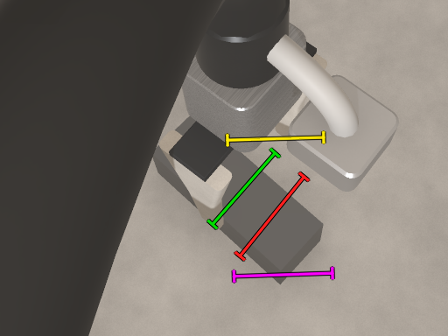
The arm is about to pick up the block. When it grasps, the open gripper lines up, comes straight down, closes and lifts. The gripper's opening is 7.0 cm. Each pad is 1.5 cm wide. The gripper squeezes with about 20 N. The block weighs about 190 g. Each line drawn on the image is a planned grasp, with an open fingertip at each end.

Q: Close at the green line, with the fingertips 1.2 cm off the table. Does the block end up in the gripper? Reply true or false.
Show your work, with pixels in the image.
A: Open fingertips: (212, 224) and (275, 152)
Way in: clear.
The fingers overlap it by 2.9 cm from their tips.
Width at the pads: 4.2 cm
Once gripped, the pads press on it head-on.
Weight: about 190 g
Center of mass: (236, 197), 0.2 cm horizontally from the middle of where it's gripped
The pads can hold that.
Answer: true
